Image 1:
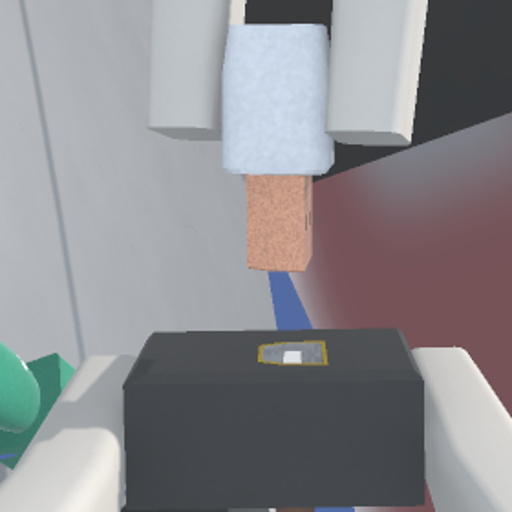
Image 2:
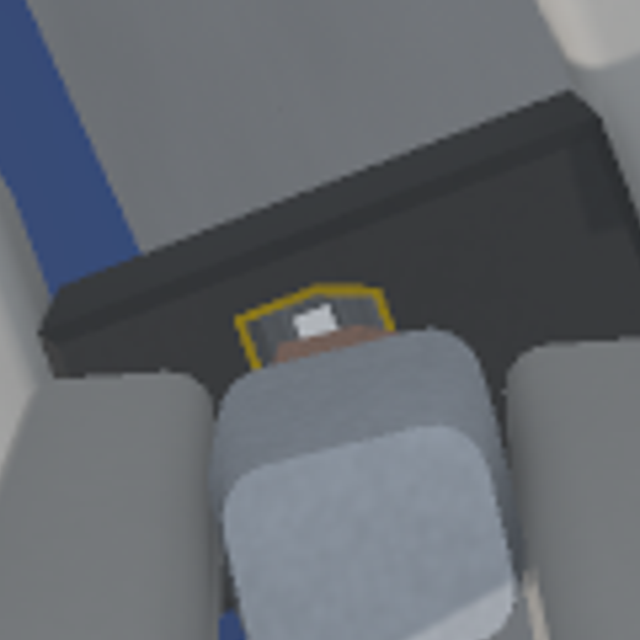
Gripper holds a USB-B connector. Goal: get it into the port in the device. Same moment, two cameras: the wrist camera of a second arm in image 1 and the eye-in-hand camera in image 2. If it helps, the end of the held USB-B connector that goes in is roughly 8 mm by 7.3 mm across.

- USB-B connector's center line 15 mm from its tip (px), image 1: (278, 145)

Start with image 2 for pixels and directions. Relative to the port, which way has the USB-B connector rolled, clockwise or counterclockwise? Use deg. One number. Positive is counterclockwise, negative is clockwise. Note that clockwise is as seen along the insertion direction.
-7
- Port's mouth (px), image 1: (292, 353)

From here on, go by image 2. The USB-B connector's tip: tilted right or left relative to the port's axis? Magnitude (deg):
Right, 1°
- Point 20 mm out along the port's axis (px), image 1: (289, 195)
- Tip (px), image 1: (279, 264)
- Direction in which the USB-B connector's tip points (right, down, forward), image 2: [0.00, 0.07, 1.00]
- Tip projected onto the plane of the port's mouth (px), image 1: (280, 353)
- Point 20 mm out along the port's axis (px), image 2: (338, 449)
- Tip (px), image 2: (360, 401)

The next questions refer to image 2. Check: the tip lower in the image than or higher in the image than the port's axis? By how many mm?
0 mm

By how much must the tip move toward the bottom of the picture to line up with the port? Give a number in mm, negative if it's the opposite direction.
0
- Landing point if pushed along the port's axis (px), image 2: (354, 357)
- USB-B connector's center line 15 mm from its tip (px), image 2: (364, 468)
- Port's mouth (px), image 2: (330, 366)

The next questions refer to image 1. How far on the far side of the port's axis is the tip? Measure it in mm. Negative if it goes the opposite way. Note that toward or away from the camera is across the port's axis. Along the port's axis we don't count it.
0

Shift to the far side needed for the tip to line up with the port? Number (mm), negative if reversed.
0
